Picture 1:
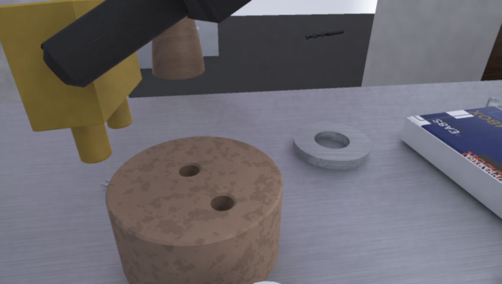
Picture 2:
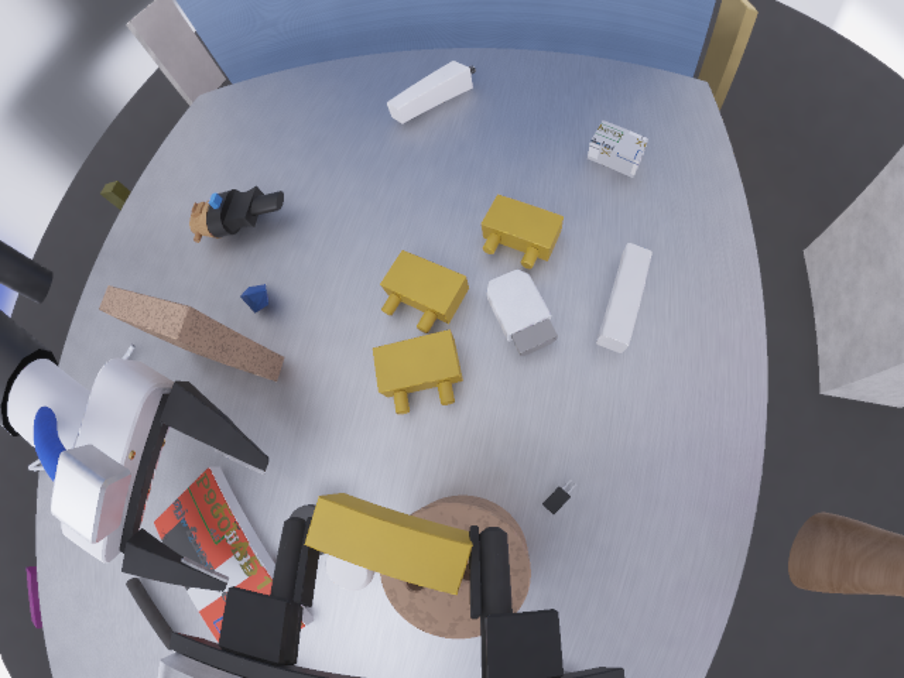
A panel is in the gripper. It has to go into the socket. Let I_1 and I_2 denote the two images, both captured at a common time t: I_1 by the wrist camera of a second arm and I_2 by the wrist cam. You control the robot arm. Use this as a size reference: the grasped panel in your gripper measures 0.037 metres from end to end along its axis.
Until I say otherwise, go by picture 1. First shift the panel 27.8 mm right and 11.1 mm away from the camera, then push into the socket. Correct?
Not yet. Swing the panel's back end 3° right and 9° towards the camera, pivoting on its leading end. Roll it 31° counterclockwise, as seen from its back end. Then make that move, and guide it straight in.
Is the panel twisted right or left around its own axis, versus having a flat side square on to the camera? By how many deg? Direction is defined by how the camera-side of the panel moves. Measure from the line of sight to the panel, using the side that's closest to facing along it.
20° left
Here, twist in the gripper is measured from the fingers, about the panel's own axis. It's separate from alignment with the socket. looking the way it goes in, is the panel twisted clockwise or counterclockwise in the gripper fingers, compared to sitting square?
clockwise
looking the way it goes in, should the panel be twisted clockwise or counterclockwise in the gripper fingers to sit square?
counterclockwise
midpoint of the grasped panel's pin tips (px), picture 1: (110, 139)
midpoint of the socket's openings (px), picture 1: (204, 184)
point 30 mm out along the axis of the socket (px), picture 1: (199, 113)
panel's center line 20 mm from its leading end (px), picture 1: (91, 71)
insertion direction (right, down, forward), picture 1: [-0.01, 0.86, 0.51]
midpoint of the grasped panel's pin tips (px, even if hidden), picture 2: (402, 529)
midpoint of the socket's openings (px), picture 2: (441, 578)
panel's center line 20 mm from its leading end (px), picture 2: (394, 538)
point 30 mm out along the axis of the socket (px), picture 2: (426, 601)
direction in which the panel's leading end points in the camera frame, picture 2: [0.00, 0.37, 0.93]
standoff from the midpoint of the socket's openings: 30.5 mm
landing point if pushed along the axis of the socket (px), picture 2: (421, 517)
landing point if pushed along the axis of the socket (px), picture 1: (128, 218)
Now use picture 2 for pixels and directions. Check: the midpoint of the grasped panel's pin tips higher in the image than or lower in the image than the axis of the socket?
higher
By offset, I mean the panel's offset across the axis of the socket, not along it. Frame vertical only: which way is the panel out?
Toward the top
